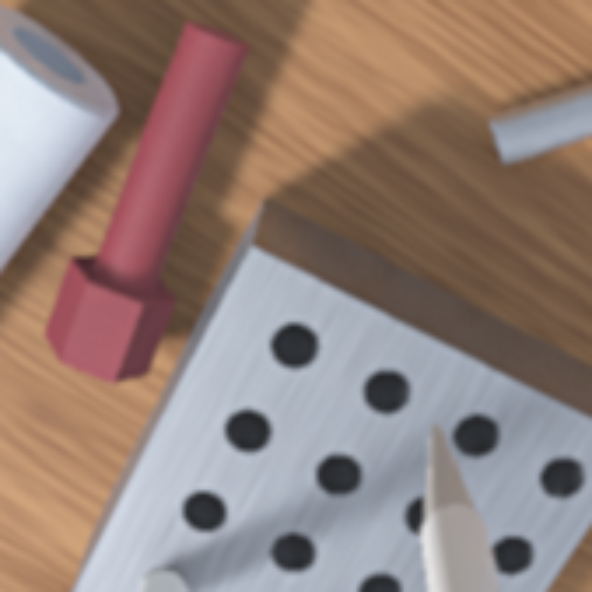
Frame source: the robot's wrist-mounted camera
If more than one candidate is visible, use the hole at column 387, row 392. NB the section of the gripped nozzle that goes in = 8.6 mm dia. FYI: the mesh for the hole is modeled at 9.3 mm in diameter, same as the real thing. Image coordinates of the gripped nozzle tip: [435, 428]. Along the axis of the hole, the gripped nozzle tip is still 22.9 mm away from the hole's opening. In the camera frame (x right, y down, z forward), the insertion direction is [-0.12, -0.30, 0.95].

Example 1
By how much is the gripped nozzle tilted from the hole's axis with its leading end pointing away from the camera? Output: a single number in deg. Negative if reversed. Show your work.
Leading end at [435, 428]
50 mm back along its center line: [461, 575]
If it were straight, that would be at [460, 573]
The difference has a component of 2.3 px away from the camera
At about 6.28 px/mm, that's 2.3 / 6.28 = 0.4 mm
Its tail end leans asin(0.4 / 50) = 0° that way
Answer: 0

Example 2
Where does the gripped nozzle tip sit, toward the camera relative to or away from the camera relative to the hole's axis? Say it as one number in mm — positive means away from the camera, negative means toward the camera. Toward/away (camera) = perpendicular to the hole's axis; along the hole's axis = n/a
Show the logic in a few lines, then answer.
Leading end at [435, 428], hole at [387, 392]
Gap along the axis ≈ 22.9 mm
Pushed straight in, it lands at [427, 379]
Its miss has a component of 7.0 px toward the camera
Scale that way ≈ 4.94 px/mm
Offset = 7.0 / 4.94 = 1.4 mm
Answer: -1.4
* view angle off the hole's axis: 22°
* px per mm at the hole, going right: 5.3
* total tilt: 0°
